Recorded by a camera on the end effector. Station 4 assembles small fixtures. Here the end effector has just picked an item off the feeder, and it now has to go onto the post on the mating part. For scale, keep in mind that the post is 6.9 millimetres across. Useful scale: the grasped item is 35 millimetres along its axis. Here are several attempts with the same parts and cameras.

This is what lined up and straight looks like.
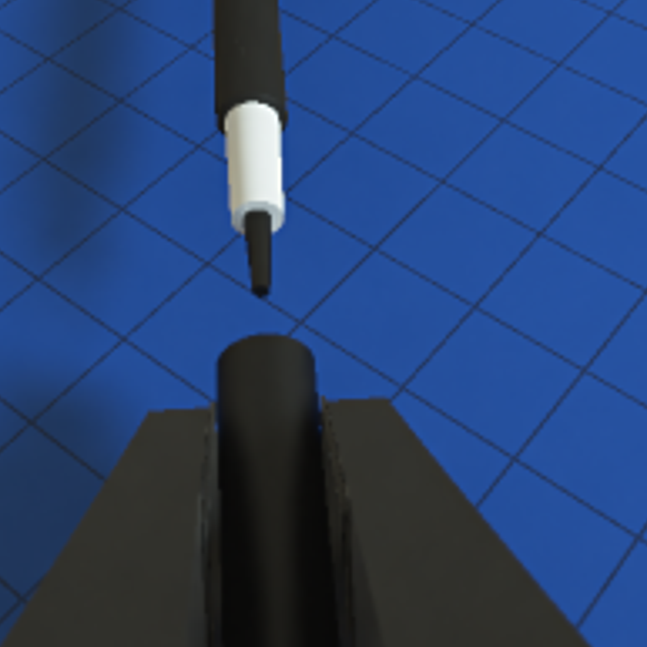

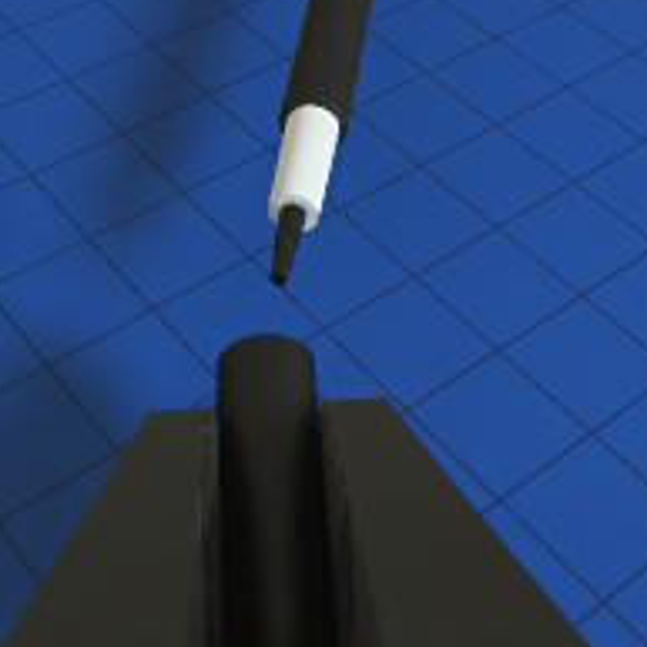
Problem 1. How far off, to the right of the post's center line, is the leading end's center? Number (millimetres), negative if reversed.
0.6
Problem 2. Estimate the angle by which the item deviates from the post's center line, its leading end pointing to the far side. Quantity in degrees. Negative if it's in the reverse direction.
-1
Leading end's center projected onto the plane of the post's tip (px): (285, 270)

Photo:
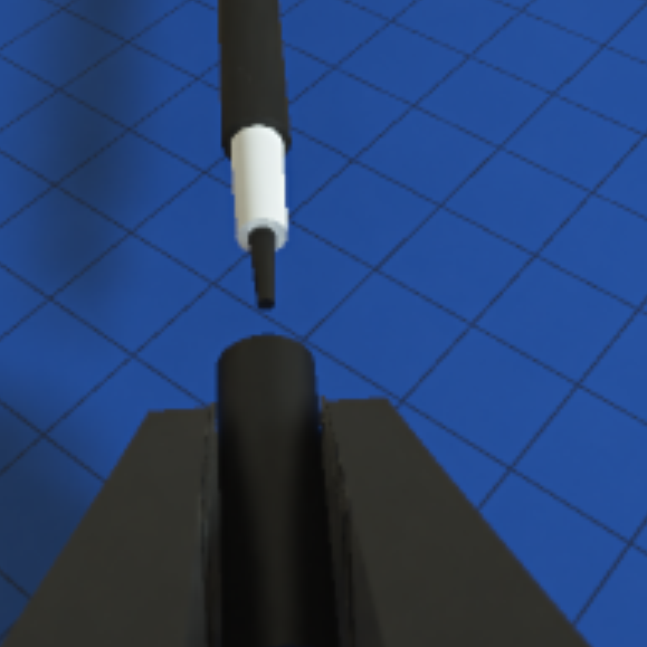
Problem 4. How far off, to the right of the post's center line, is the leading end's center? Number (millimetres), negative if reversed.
-0.4
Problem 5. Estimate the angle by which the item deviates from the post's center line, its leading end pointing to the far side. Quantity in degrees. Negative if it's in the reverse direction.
0
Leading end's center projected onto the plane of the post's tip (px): (260, 273)

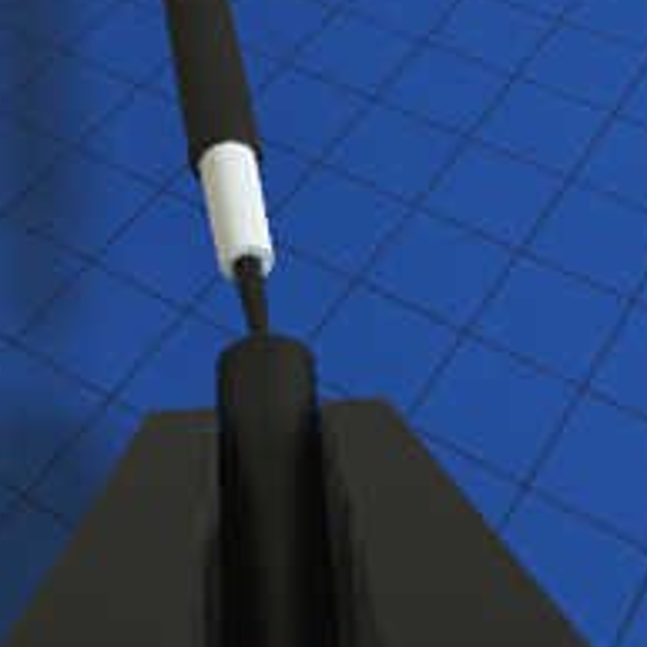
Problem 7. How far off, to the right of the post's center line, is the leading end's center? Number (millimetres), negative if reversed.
-0.1
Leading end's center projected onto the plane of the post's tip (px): (260, 340)

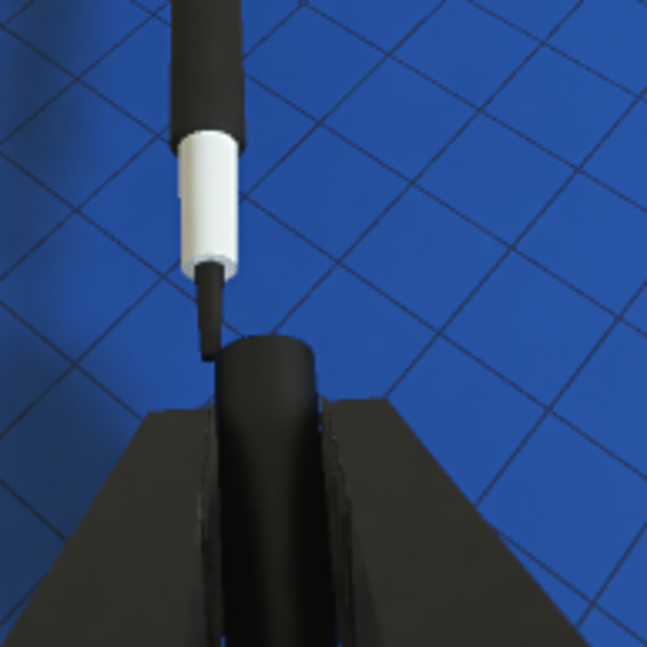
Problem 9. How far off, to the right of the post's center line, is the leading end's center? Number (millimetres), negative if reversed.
5.7
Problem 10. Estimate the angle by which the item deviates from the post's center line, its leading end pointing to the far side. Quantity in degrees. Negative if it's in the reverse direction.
-2
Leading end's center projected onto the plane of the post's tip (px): (263, 345)
